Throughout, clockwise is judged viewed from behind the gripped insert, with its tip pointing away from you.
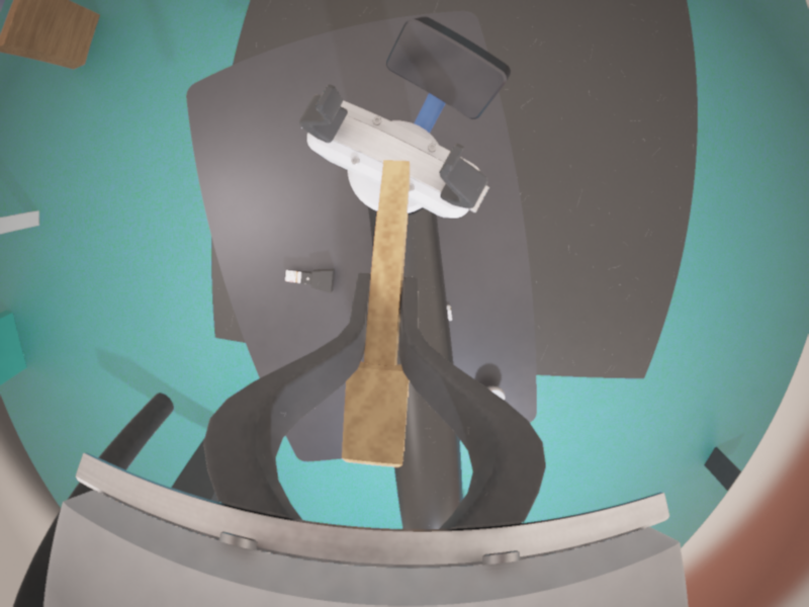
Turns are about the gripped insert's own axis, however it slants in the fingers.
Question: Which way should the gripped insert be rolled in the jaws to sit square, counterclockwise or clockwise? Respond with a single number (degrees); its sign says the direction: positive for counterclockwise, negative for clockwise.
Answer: -5.4
